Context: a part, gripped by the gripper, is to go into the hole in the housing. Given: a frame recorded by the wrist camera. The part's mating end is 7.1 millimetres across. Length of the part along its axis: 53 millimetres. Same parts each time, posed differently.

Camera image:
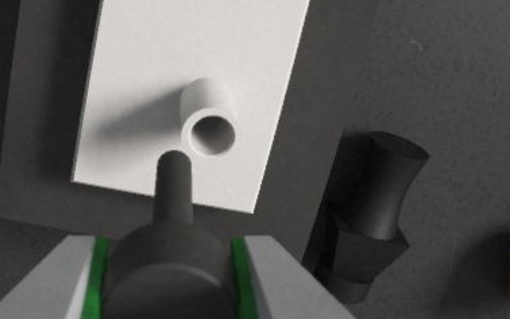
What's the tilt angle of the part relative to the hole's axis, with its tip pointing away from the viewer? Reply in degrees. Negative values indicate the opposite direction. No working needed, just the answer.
0
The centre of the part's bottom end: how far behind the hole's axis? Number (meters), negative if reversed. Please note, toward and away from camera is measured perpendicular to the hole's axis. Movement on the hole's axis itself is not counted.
0.0037
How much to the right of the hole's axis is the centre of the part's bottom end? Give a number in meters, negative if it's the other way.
-0.0081

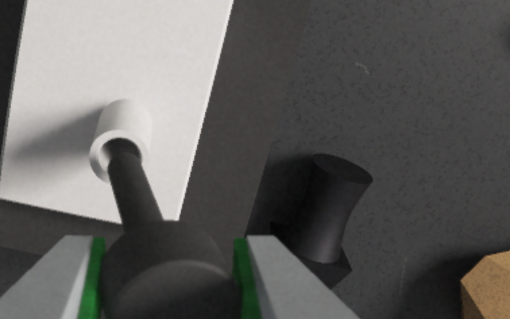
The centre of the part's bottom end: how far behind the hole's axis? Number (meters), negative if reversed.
-0.0003
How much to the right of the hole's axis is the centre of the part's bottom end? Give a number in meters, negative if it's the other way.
0.0015

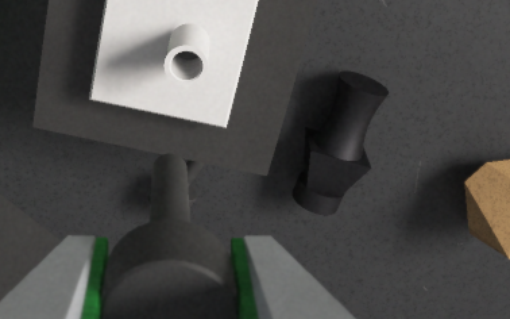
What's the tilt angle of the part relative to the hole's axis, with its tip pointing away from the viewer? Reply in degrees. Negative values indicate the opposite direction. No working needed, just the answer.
6
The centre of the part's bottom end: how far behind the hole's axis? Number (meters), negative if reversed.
-0.0016

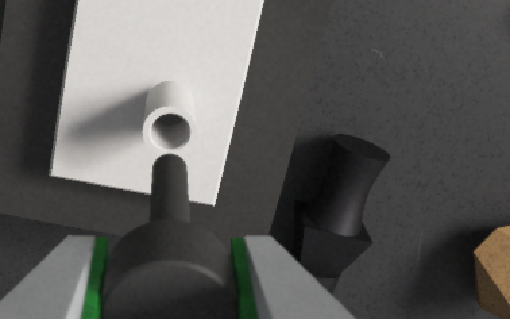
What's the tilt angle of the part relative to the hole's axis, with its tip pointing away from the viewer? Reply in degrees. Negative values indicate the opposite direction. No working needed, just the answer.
0
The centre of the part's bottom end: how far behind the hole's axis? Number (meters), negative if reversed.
0.0000
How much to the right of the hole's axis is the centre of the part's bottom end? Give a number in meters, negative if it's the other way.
0.0000

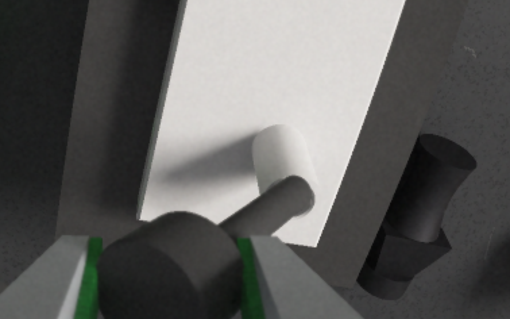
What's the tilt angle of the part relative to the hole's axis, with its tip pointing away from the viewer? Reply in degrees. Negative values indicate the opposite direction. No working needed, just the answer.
23
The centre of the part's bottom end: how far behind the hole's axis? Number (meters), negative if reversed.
-0.0039
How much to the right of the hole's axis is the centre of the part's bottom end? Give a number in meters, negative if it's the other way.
0.0012

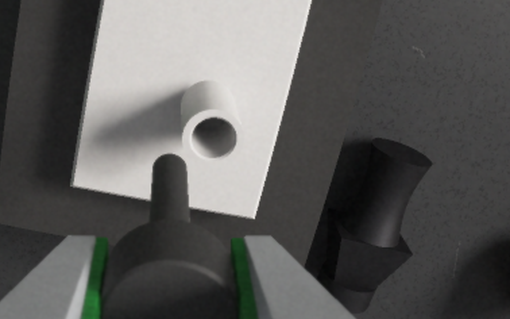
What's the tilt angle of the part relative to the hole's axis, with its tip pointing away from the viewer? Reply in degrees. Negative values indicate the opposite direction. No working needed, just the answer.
0
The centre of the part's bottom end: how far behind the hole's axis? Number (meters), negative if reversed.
0.0047
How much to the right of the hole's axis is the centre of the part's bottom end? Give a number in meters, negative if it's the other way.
-0.0093

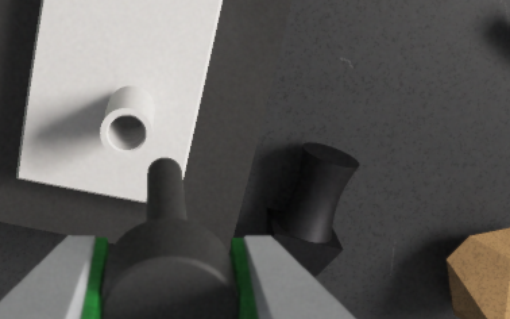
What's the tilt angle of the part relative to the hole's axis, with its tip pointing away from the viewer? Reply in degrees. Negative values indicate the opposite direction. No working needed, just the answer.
0
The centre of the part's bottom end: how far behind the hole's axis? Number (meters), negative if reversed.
-0.0015
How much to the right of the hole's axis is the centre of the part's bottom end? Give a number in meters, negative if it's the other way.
0.0094

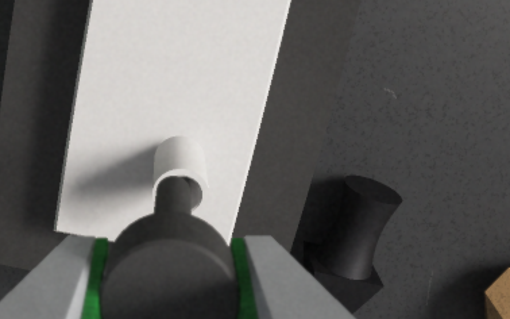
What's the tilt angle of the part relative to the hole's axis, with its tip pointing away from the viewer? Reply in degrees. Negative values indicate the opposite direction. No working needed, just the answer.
7
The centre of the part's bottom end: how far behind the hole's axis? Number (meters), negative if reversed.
-0.0058
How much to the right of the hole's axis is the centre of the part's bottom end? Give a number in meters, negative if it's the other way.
-0.0016
